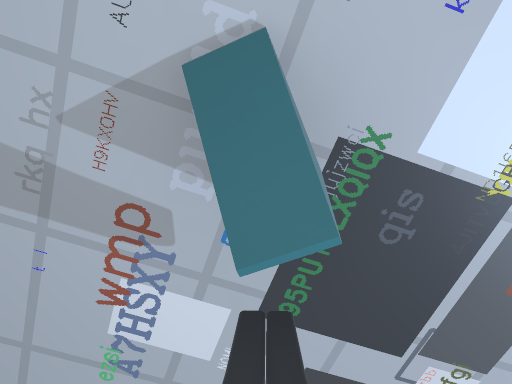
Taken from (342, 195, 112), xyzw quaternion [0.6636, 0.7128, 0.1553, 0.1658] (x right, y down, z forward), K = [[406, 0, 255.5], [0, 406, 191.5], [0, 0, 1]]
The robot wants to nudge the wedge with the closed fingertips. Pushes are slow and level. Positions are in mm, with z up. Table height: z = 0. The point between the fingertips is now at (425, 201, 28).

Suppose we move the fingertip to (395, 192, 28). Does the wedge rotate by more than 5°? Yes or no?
Yes

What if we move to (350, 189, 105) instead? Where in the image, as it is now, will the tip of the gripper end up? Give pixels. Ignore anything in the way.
(31, 329)

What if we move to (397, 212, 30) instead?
(319, 254)

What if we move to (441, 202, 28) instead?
(265, 370)

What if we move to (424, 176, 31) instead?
(174, 327)
